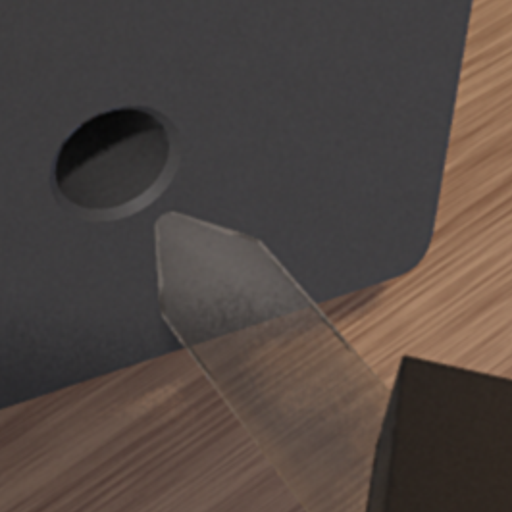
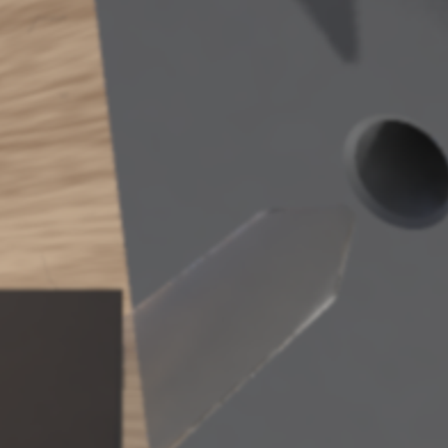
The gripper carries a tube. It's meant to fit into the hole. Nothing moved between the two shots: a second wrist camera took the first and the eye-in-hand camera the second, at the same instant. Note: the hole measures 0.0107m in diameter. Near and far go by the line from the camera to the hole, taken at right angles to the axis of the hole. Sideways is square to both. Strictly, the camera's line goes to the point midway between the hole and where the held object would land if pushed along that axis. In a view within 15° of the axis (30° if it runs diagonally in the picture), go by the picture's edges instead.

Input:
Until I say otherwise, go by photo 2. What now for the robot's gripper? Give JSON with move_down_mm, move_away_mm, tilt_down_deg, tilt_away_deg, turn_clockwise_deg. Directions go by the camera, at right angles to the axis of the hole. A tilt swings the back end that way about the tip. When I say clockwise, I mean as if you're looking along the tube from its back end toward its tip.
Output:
{"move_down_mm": 0.2, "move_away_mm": -0.1, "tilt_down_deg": 0, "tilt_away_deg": 0, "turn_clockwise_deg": 0}
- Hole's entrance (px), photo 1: (117, 164)
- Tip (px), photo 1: (168, 224)
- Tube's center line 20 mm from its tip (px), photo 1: (283, 367)
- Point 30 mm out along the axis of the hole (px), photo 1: (281, 370)
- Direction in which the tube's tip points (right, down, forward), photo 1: [-0.61, -0.54, 0.58]
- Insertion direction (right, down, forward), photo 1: [-0.61, -0.54, 0.58]
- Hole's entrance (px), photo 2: (398, 173)
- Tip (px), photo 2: (343, 215)
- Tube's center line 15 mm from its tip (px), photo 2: (251, 294)
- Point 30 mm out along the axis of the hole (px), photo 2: (217, 326)
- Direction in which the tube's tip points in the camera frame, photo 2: [0.64, -0.39, 0.67]
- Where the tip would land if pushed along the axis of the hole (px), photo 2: (395, 172)
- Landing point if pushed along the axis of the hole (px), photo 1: (120, 164)
